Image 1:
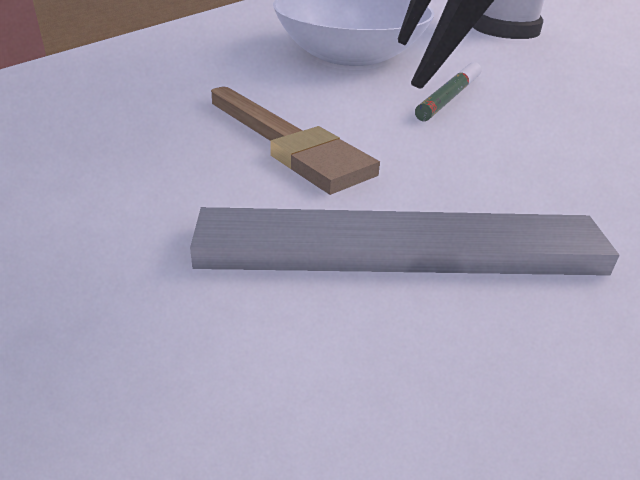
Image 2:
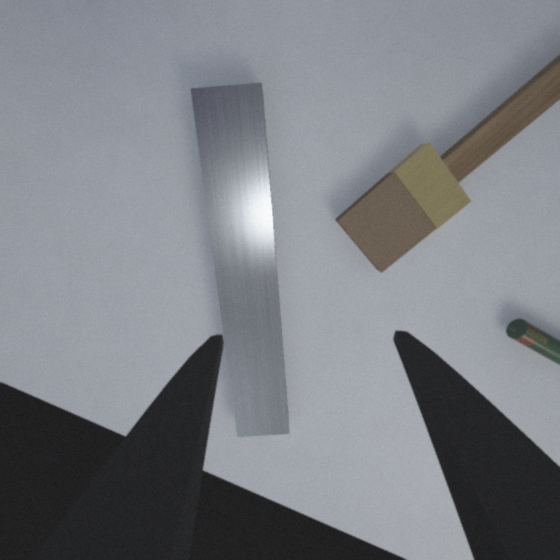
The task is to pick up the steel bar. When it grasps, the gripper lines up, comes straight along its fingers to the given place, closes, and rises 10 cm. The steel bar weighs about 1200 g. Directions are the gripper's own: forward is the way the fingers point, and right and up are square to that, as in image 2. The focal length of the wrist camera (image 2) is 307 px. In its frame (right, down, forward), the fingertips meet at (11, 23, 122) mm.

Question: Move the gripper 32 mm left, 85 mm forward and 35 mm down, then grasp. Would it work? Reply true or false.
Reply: true

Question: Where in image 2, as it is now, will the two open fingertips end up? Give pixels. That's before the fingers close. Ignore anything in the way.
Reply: (201, 283) and (299, 281)

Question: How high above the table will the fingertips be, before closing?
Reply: 11 mm
